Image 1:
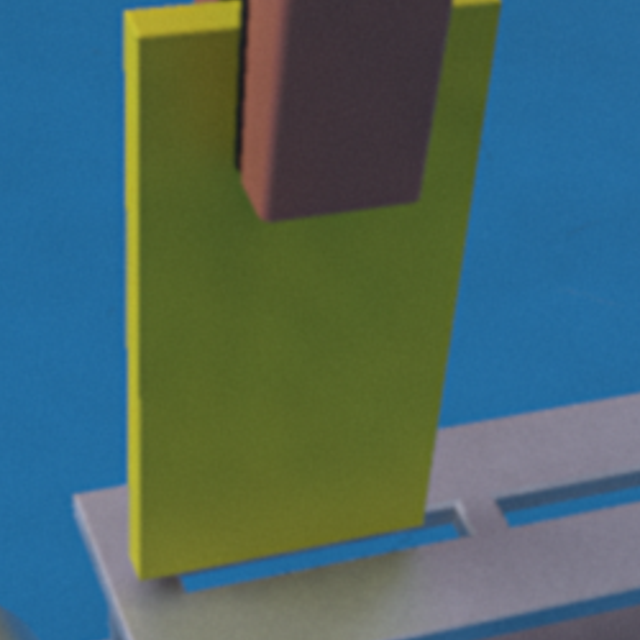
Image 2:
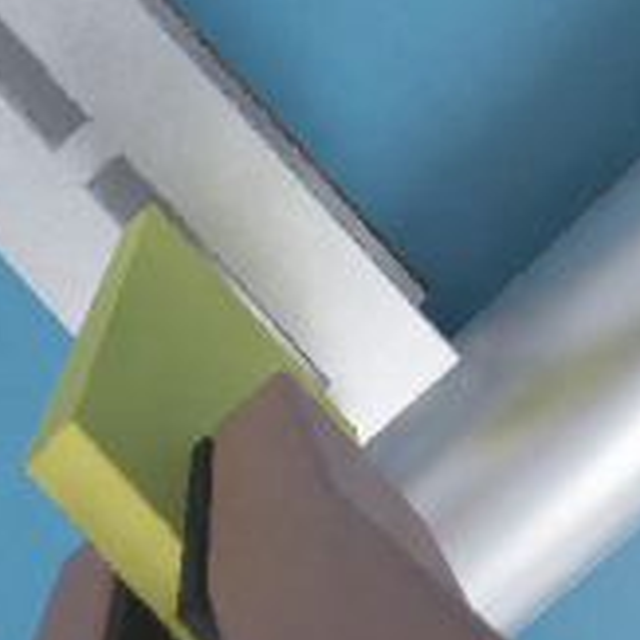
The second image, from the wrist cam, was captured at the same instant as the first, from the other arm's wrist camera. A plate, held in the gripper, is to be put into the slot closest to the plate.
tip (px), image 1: (279, 541)
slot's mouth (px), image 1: (325, 544)
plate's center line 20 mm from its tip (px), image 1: (287, 424)
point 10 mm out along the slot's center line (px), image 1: (331, 489)
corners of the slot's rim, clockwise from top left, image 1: (174, 557), (455, 503), (471, 532), (187, 589)
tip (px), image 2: (240, 327)
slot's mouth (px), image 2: (205, 283)
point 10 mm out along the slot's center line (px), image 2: (203, 304)
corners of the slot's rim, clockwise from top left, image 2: (86, 183), (119, 154), (325, 383), (292, 412)
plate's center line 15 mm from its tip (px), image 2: (240, 365)
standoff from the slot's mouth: 0.25 cm
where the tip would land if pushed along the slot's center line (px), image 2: (240, 321)
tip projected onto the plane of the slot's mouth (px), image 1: (278, 554)
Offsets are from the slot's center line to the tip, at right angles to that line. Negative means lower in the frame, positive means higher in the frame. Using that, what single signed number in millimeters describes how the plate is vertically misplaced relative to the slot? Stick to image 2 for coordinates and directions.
-4.8 mm
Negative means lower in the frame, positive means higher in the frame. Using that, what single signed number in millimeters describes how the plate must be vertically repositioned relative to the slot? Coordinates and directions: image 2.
+4.8 mm
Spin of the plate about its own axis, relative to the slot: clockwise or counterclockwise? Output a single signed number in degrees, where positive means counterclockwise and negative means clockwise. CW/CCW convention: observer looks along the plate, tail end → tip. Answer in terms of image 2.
0
